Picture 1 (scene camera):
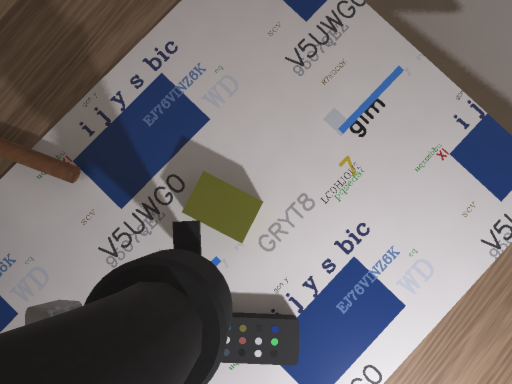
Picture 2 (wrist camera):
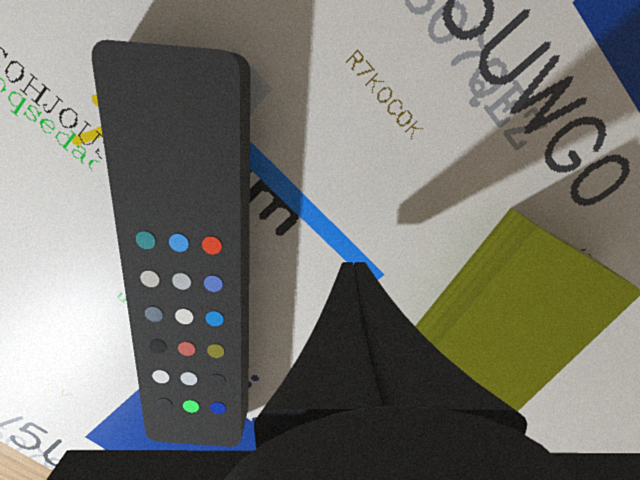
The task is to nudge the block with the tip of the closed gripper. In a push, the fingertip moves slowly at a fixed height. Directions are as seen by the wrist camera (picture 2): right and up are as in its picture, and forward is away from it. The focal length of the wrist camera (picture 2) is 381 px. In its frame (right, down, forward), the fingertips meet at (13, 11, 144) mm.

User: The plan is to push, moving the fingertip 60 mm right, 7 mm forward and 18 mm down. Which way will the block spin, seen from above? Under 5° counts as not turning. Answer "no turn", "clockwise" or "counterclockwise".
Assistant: no turn

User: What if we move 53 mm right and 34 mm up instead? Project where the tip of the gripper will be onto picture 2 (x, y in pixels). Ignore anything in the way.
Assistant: (492, 180)

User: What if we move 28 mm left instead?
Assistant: (279, 271)

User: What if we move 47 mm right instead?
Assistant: (477, 270)

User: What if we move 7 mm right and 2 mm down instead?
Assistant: (372, 274)

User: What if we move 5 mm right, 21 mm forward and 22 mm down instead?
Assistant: (360, 316)

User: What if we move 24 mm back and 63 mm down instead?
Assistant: (360, 475)
